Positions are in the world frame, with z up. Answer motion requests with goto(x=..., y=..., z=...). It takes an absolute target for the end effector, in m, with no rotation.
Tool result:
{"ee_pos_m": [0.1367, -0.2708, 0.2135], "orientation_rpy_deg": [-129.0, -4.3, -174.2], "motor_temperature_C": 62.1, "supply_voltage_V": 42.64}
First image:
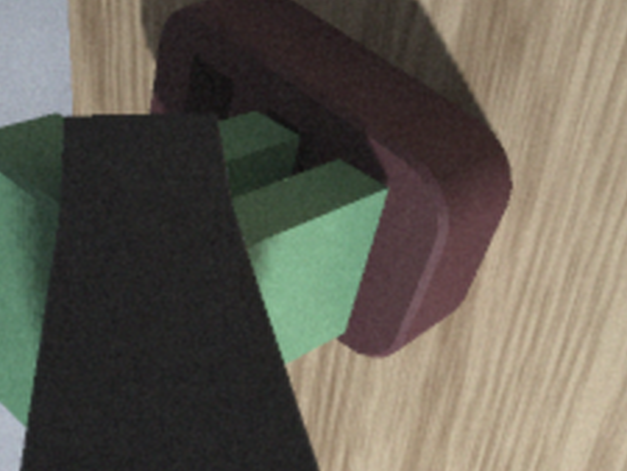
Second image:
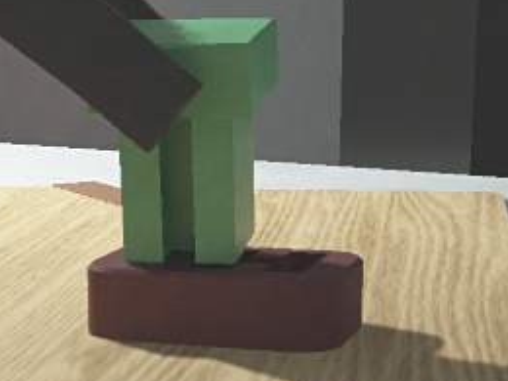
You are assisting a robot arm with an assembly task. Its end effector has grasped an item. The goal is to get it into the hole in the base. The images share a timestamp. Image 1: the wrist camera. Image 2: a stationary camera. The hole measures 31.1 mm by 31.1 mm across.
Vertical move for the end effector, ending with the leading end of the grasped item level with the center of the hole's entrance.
goto(x=0.1367, y=-0.2708, z=0.2116)
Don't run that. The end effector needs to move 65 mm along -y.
goto(x=0.1367, y=-0.3358, z=0.2135)
